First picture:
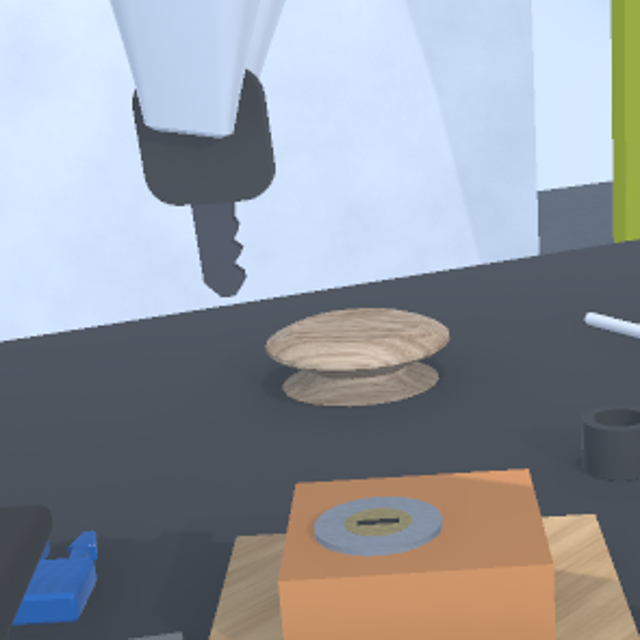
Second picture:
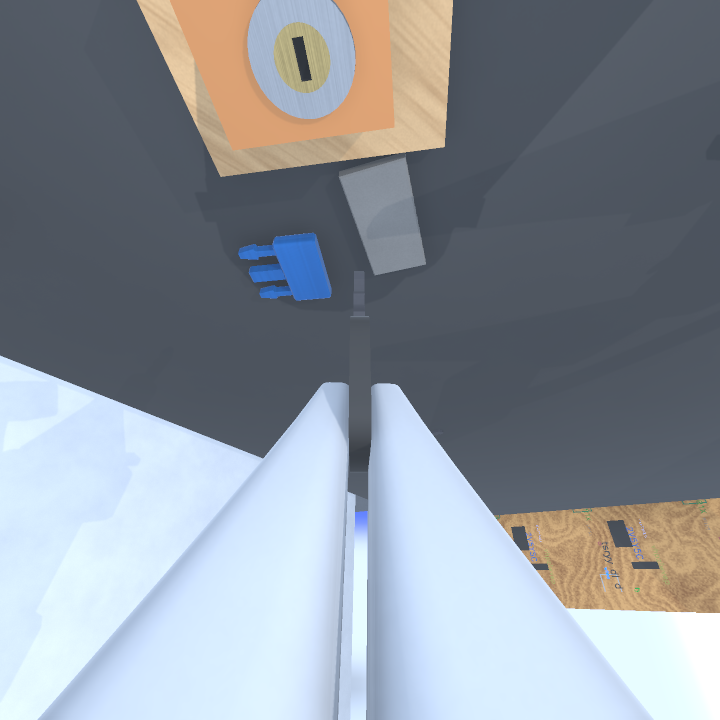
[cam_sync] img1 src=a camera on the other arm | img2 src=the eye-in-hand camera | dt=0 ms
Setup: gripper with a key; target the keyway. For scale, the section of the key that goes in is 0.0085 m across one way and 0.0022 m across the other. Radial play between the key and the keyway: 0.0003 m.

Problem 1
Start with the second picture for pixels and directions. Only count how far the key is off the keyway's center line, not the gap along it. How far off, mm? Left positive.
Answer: -20 mm
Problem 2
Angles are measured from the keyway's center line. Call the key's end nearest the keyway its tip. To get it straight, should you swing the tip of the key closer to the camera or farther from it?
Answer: farther
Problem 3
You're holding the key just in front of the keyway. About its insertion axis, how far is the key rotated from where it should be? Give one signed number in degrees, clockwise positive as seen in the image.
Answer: +9°
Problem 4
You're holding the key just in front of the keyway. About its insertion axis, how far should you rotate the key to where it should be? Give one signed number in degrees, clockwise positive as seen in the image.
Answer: -9°
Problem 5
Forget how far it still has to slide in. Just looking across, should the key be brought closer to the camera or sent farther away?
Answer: closer
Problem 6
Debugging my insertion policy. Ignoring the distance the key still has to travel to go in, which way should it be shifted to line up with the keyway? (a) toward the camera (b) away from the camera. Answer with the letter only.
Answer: a
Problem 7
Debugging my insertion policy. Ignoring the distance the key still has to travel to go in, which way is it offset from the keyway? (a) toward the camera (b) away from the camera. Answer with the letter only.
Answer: b
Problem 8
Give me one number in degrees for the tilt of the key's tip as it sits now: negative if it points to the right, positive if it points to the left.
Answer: +2°
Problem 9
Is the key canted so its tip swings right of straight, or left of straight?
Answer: Left
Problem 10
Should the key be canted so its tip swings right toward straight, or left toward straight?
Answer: Right
